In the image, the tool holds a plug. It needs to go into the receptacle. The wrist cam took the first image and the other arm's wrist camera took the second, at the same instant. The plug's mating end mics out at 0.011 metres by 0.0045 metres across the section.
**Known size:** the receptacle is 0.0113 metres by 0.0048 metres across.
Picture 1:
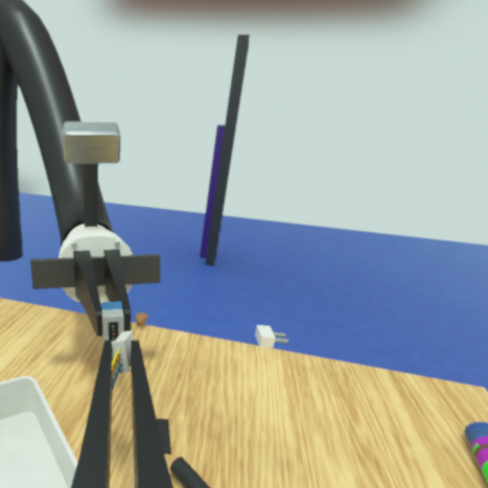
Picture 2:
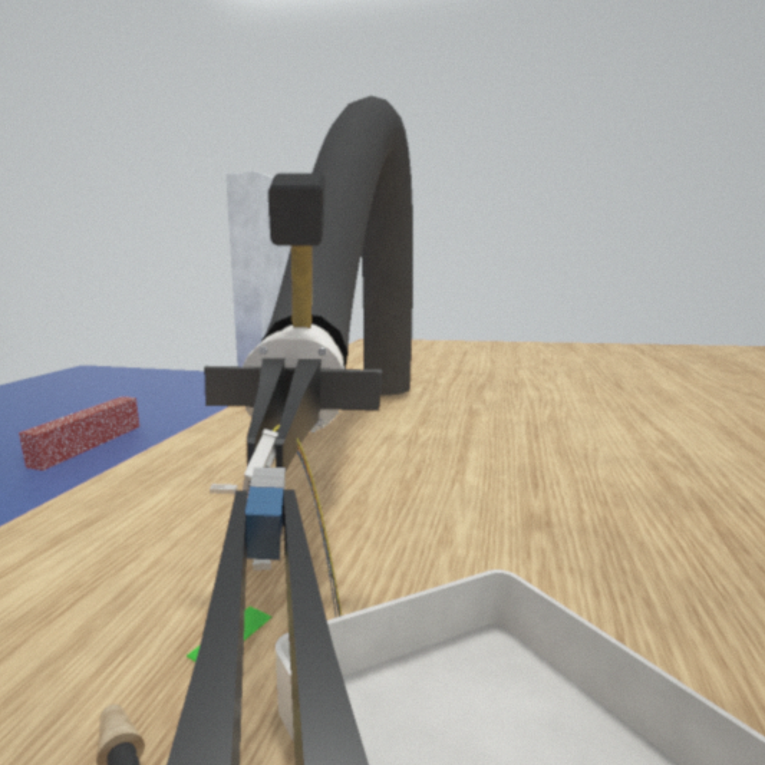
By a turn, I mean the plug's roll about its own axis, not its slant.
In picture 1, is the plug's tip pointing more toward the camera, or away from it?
Away

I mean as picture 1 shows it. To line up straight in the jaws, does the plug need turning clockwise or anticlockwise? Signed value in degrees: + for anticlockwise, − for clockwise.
-10

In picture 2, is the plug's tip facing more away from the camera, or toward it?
Toward
